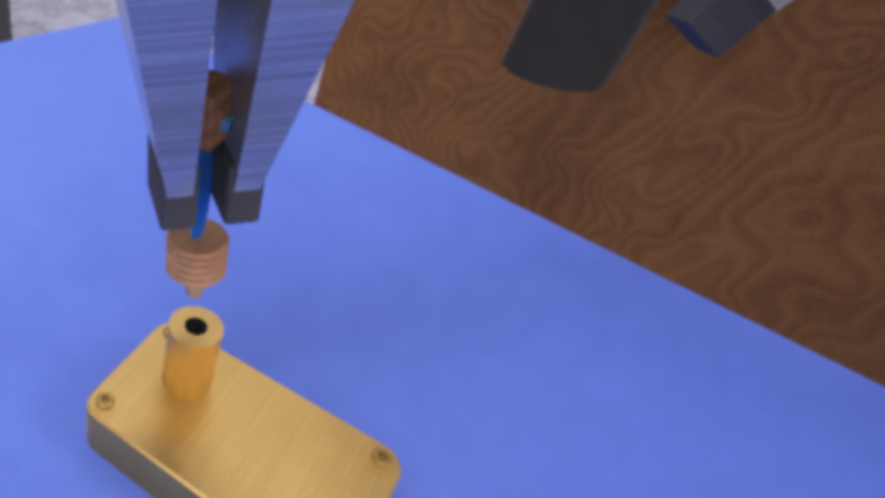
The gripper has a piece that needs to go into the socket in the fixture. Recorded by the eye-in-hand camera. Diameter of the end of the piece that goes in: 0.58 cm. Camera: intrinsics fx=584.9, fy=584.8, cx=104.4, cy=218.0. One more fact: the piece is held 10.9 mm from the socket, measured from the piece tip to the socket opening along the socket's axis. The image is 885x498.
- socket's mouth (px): [196, 326]
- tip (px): [194, 290]
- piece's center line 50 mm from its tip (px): [205, 124]
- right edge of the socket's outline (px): [207, 328]
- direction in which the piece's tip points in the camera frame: [0.05, 0.79, 0.61]
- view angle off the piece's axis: 45 degrees
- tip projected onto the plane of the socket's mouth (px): [189, 318]
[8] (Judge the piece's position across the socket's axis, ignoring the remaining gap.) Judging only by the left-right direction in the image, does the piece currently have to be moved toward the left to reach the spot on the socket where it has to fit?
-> No
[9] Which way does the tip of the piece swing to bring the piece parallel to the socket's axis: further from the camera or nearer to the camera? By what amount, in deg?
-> nearer, 1 degree
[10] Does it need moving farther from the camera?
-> No.
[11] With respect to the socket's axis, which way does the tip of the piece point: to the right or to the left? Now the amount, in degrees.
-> right, 4 degrees
